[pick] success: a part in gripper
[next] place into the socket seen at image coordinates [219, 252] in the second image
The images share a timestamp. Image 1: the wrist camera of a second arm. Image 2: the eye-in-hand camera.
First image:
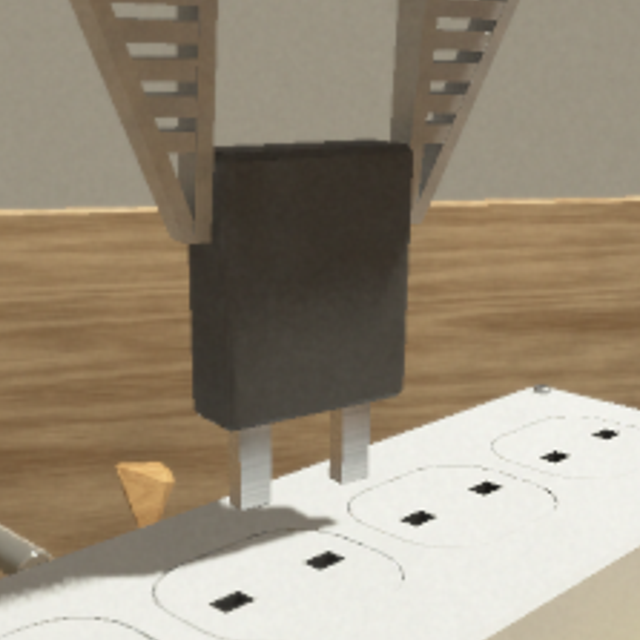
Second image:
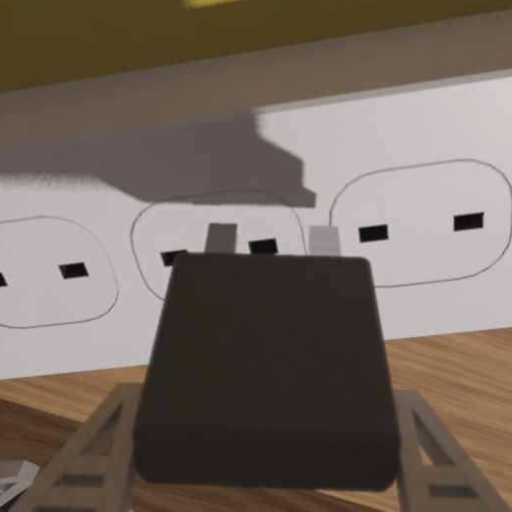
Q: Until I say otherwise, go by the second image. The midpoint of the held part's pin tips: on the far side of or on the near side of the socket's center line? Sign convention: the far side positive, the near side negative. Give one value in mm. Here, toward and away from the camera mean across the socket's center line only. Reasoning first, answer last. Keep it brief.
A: The second image: tip at (273, 230), socket at (219, 252)
The first image: tip at (300, 492), socket at (280, 580)
Let g be the gap along the axis, d the offset away from the second image's camera, and s the offset to the right in the second image
s ≈ 12.1 mm
In the second image it looks -6.6 mm out along the axis: 0.59 g + 0.81 d - 0.05 s = -6.6
In the first image it looks 16.2 mm out along the axis: 0.89 g - 0.4 d + 0.22 s = 16.2
Solving: g = 9.0 mm, d = -13.9 mm
Answer: -13.9
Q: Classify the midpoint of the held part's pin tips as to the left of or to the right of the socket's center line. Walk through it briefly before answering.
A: Tip at (273, 230), socket at (219, 252)
Gap along the axis ≈ 8.9 mm
Pushed straight in, it lands at (274, 209)
Its miss has a component of 50.5 px right
Scale that way ≈ 4.18 px/mm
Offset = 50.5 / 4.18 = 12.1 mm
Answer: Right
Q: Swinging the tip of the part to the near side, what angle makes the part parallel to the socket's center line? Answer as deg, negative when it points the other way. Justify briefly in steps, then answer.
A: If it were straight, the part would be seen about 34° from end-on
It's seen about 34° from end-on
Its rear end leans 34 - 34 = 0°
Answer: 0
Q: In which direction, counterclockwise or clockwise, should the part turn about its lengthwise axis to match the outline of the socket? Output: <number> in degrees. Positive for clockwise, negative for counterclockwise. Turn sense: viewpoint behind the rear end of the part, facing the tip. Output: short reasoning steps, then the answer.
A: Across its tip, its midline runs from (209, 229) to (337, 232)
Matched to the socket, that would run from (211, 238) to (337, 222)
So it's rolled about 11° clockwise
Answer: -11
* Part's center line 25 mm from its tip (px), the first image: (301, 360)
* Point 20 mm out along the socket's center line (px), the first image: (280, 471)
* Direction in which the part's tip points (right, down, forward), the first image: [-0.01, 0.93, 0.38]
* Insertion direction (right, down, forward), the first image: [-0.01, 0.93, 0.38]
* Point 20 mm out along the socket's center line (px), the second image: (211, 305)
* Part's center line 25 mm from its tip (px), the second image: (270, 303)
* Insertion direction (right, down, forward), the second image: [0.04, -0.55, 0.83]
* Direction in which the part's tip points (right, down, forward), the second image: [0.04, -0.55, 0.83]
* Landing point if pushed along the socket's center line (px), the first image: (300, 536)
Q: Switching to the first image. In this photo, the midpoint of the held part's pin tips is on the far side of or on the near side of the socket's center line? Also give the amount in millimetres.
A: 18.1 mm to the far side
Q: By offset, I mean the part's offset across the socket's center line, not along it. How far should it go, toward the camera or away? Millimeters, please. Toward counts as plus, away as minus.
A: +18.1 mm
